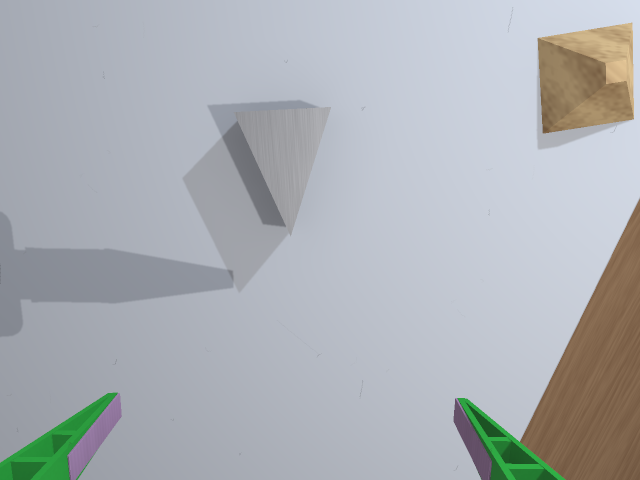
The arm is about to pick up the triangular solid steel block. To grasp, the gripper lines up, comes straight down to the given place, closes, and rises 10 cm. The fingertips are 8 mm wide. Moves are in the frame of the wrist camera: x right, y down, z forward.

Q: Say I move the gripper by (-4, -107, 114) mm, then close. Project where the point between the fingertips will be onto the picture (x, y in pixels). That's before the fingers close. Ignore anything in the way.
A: (295, 146)

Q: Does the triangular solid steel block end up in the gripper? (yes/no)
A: yes

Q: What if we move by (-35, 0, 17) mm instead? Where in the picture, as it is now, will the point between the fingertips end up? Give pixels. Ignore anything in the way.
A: (193, 389)

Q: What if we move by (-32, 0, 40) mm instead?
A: (217, 370)

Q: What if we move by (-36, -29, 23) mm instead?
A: (194, 306)

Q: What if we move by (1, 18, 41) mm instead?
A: (298, 414)

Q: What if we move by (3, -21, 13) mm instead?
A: (299, 332)

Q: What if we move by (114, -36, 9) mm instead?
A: (622, 292)

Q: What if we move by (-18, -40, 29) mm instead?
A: (247, 274)

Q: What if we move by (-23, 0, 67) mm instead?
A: (248, 354)
